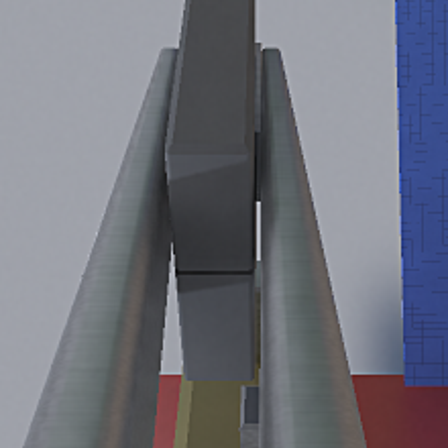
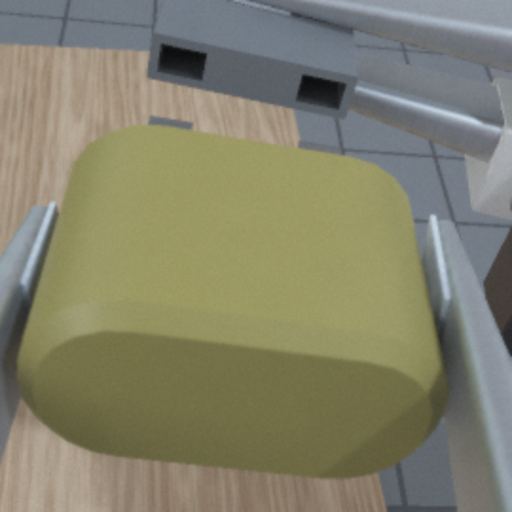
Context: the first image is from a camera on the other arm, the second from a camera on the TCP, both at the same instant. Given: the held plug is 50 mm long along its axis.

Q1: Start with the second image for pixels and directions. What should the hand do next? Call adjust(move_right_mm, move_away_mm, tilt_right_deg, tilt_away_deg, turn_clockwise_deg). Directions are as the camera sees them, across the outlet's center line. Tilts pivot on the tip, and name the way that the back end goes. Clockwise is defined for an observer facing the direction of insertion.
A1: adjust(0.2, -4.2, -2, -1, 1)
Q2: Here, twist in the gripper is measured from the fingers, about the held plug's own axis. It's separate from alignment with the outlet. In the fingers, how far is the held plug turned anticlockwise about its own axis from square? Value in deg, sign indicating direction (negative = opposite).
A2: -10
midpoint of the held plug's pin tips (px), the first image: [258, 334]
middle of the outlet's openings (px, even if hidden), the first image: [224, 271]
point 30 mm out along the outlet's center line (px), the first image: [230, 415]
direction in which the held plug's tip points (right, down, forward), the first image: [-0.02, -0.82, -0.57]
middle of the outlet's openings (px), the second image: [252, 77]
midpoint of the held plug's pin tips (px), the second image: [244, 141]
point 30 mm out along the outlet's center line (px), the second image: [240, 190]
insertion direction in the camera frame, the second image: [0.02, -0.65, 0.76]
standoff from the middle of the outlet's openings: 12 mm
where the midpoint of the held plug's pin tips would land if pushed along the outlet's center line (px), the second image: [248, 101]
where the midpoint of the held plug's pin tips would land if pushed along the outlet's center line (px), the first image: [258, 272]
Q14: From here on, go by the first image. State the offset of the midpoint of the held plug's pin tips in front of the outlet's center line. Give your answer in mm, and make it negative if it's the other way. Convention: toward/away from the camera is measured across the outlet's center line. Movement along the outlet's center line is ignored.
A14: 0
